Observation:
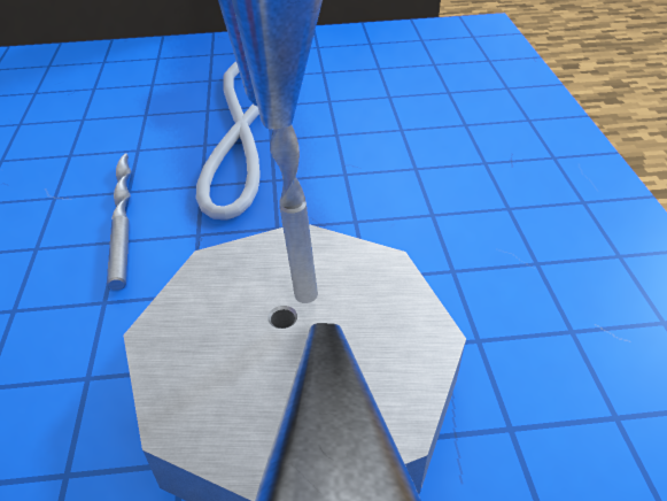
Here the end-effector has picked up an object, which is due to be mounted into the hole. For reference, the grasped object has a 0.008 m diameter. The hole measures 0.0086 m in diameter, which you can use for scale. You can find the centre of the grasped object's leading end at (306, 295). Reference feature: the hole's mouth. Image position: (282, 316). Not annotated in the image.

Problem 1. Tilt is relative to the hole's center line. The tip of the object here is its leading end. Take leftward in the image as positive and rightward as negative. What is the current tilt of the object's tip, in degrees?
-3.4°
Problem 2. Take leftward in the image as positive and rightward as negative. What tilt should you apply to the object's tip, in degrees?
3.4°
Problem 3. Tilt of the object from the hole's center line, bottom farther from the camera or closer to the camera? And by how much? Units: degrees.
0.0°
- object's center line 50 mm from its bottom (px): (289, 180)
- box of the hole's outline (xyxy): [270, 307, 294, 326]
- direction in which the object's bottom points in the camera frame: [0.09, 0.73, 0.67]
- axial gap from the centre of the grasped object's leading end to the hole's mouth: 10.7 mm
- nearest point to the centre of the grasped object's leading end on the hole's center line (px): (280, 296)
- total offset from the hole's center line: 8.8 mm
